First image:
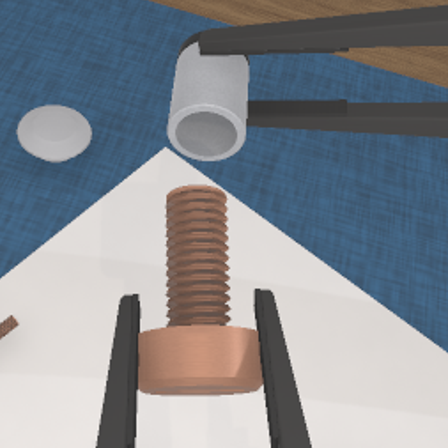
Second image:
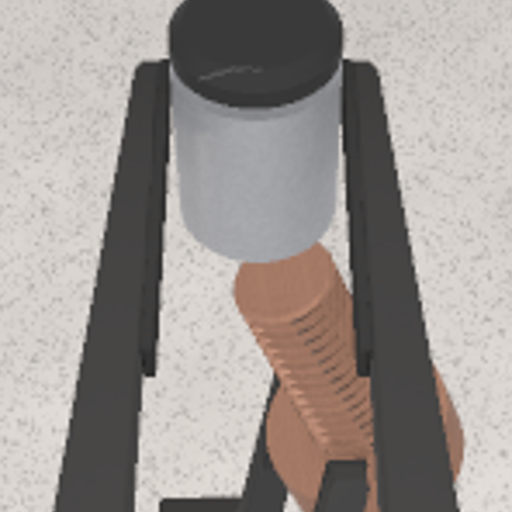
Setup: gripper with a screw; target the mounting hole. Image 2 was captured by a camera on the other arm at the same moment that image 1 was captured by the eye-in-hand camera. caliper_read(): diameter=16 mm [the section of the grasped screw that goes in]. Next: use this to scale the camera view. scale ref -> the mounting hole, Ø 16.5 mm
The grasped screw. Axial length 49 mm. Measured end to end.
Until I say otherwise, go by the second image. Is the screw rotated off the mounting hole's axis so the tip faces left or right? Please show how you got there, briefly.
Tip at [281, 276]
30 mm back along its center line: [343, 393]
If it were straight, that would be at [281, 393]
The difference has a component of 61.7 px right
At about 6.3 px/mm, that's 61.7 / 6.3 = 9.8 mm
Its rear end leans asin(9.8 / 30) = 19° that way, so its tip points left
Answer: Left
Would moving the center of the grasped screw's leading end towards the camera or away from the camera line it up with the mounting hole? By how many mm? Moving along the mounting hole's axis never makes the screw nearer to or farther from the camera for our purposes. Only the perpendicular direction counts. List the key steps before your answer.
The second image: tip at [281, 276], mounting hole at [258, 201]
The first image: tip at [196, 195], mounting hole at [206, 134]
Let g be the gap along the axis, d the offset away from the second image's camera, and s the offset to the right in the second image
s ≈ 3.2 mm
In the second image it looks 10.7 mm out along the axis: 0.65 g - 0.76 d + 0.01 s = 10.7
In the first image it looks -1.0 mm across the axis (right is positive): -0.98 d + 0.22 s = -1.0
Solving: g = 18.4 mm, d = 1.7 mm
Answer: 1.7 mm towards
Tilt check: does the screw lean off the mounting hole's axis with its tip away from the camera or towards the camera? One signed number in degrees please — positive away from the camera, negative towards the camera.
2
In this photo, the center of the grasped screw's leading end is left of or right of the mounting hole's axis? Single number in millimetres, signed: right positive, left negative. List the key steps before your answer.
Tip at [281, 276], mounting hole at [258, 201]
Gap along the axis ≈ 18.4 mm
Pushed straight in, it lands at [281, 191]
Its miss has a component of 23.7 px right
Scale that way ≈ 7.43 px/mm
Offset = 23.7 / 7.43 = 3.2 mm
Answer: 3.2
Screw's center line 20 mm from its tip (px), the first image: [197, 271]
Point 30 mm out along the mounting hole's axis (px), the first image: [197, 223]
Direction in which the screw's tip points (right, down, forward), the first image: [-0.02, -0.96, 0.29]
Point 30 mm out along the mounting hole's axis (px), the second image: [260, 334]
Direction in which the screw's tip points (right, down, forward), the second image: [-0.34, -0.74, -0.58]
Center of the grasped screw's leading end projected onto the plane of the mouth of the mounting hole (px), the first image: [201, 143]
